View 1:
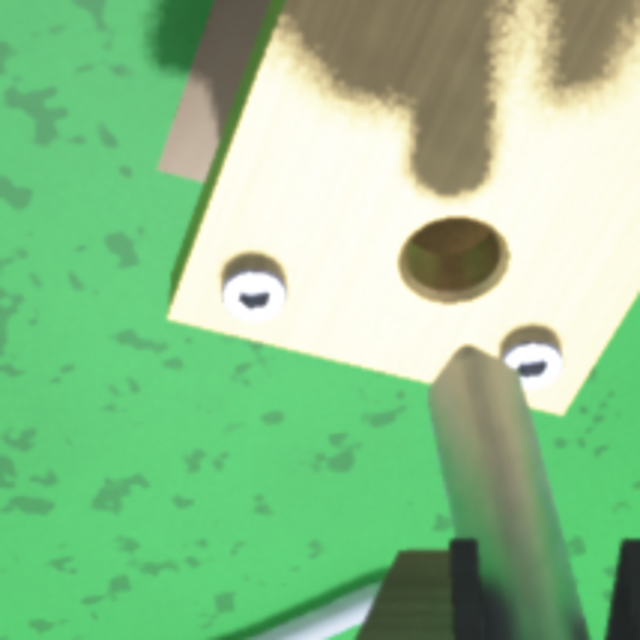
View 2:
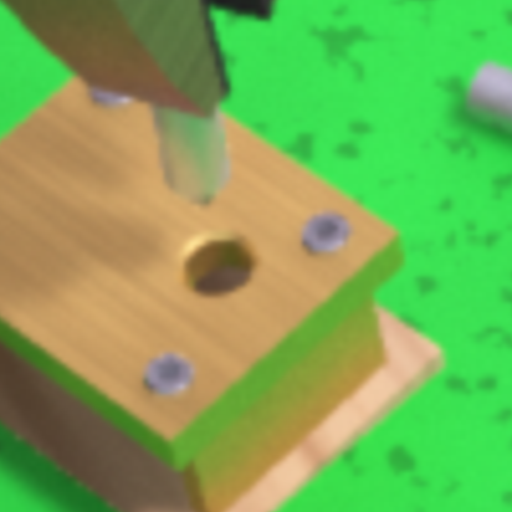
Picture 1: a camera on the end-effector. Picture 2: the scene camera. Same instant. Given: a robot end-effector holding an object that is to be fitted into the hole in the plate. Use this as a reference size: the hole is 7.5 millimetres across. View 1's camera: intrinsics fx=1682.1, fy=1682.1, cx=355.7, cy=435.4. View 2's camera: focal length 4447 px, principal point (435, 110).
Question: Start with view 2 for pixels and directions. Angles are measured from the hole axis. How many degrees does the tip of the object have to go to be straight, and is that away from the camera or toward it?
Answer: 3°, away from the camera
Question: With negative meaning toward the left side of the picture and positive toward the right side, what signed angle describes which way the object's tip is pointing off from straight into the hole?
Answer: -2°
